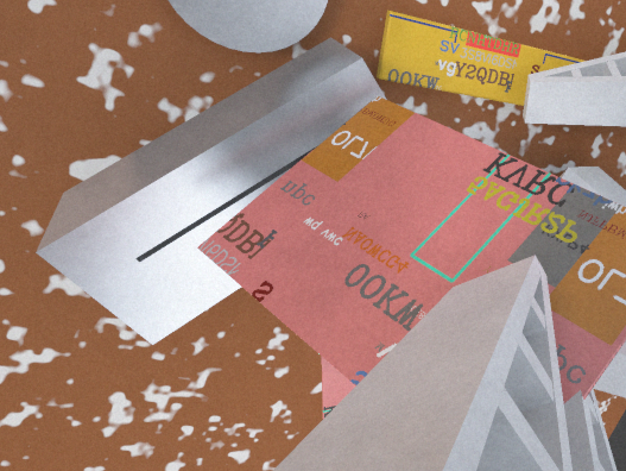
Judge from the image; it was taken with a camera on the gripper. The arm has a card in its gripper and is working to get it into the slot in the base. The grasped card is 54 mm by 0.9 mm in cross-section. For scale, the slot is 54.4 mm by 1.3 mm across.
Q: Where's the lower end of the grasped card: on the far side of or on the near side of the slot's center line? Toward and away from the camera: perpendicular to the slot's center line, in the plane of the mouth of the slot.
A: Near side
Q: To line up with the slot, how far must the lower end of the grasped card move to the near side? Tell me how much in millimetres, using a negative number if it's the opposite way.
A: -7.9
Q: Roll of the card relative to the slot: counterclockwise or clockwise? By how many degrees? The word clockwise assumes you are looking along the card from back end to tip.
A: 0 degrees
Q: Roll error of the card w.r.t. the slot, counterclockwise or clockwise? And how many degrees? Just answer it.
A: 0 degrees
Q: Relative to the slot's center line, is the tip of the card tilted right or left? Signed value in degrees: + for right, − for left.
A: -22
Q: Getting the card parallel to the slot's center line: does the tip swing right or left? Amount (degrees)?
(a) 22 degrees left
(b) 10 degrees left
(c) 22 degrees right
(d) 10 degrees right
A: c
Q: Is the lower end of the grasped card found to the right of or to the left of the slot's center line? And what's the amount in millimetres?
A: Right, 13.6 mm
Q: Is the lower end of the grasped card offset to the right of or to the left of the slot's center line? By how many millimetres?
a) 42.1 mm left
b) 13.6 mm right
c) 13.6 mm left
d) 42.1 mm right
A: b
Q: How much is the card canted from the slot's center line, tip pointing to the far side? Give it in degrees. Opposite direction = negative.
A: -11
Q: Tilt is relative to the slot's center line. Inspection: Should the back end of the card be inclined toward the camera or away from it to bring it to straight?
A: The back end should be inclined 11° toward the camera.
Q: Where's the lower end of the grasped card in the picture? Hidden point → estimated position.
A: [294, 166]
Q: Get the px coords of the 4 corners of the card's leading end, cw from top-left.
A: [201, 242], [372, 98], [374, 101], [204, 245]
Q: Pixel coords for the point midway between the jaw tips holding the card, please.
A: [516, 310]
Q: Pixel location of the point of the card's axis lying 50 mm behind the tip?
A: [447, 260]
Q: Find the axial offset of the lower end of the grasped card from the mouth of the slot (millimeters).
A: 11.2 mm
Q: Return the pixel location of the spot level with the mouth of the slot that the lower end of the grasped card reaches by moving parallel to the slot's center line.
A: [287, 152]
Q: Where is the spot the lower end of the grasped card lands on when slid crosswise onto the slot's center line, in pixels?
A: [244, 214]
